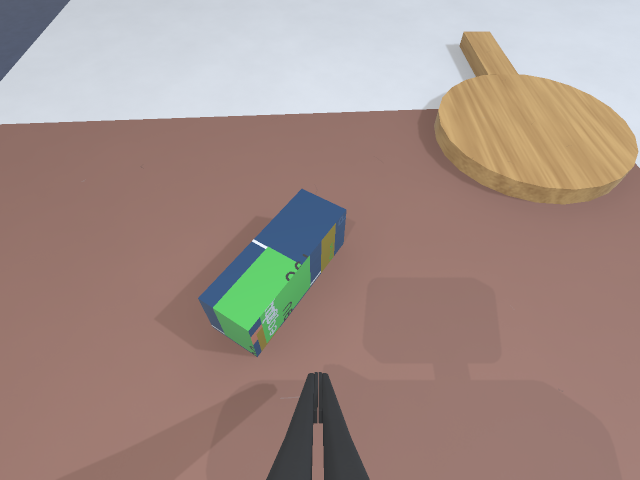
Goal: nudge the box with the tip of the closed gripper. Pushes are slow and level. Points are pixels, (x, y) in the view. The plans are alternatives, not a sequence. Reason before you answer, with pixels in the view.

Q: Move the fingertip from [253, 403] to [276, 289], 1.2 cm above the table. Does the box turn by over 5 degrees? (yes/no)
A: Center of mass: [281, 267]
The line of the push goes through the center of mass.
The fingertip meets that side 64° from head-on, so it slides along it, and the force ends up left of the center of mass.
That turns it clockwise.
Answer: yes

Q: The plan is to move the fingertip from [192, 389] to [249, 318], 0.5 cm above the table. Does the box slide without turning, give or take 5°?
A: Center of mass: [281, 267]
Looking along the push, its line passes 0.1 cm right of the center of mass.
That leaves almost no lever to turn it.
Answer: Yes.

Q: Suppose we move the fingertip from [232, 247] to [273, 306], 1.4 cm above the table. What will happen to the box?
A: Center of mass: [281, 267]
Looking along the push, its line passes 1.5 cm right of the center of mass.
Pushing on the right turns it counterclockwise.
Answer: It slides, and turns counterclockwise by about 40° (seen from above).

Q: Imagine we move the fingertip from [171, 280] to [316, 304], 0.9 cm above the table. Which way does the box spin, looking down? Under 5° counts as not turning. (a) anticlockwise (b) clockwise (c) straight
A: Center of mass: [281, 267]
Looking along the push, its line passes 1.5 cm right of the center of mass.
Pushing on the right turns it counterclockwise.
Answer: a

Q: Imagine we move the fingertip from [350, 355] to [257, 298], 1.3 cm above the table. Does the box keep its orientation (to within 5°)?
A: Center of mass: [281, 267]
Looking along the push, its line passes 2.1 cm left of the center of mass.
Pushing on the left turns it clockwise.
Answer: No.

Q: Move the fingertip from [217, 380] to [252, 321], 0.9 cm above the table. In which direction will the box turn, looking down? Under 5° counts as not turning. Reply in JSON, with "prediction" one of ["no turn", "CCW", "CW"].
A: Center of mass: [281, 267]
The line of the push goes through the center of mass.
That leaves almost no lever to turn it.
Answer: {"prediction": "no turn"}
